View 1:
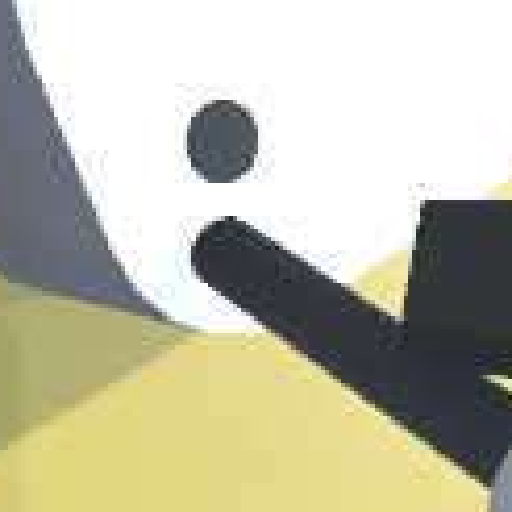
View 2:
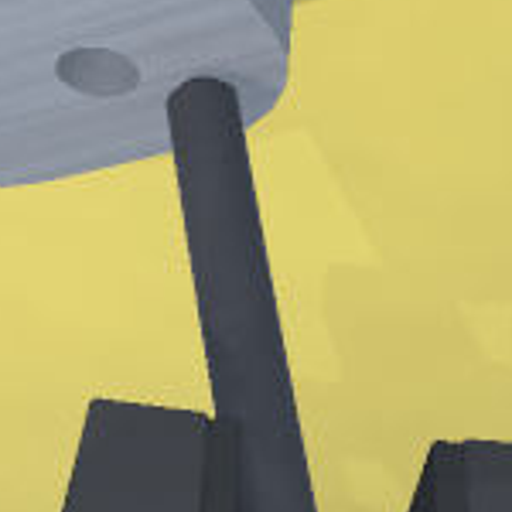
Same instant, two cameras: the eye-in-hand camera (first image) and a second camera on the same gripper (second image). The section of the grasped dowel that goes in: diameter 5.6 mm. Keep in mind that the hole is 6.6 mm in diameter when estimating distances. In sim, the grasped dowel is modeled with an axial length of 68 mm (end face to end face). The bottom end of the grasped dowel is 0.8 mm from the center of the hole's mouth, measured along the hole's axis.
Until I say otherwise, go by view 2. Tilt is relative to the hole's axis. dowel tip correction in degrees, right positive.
13

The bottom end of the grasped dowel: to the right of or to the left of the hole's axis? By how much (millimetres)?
right, 8 mm
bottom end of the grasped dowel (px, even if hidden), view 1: [217, 247]
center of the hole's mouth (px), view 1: [223, 141]
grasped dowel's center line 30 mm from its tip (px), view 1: [427, 391]
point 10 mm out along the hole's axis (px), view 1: [293, 147]
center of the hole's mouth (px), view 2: [97, 72]
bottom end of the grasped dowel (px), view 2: [199, 89]
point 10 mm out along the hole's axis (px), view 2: [80, 180]
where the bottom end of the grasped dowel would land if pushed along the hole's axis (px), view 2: [200, 81]
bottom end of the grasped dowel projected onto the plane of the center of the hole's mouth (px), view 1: [212, 246]
